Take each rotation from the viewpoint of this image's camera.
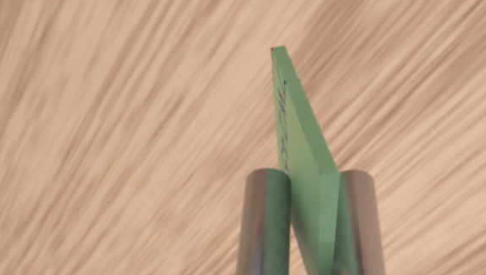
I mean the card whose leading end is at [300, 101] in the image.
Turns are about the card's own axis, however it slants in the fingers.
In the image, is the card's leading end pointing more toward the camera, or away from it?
Toward
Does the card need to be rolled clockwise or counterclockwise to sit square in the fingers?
Clockwise
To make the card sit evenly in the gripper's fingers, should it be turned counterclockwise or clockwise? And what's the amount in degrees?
Clockwise, 16°
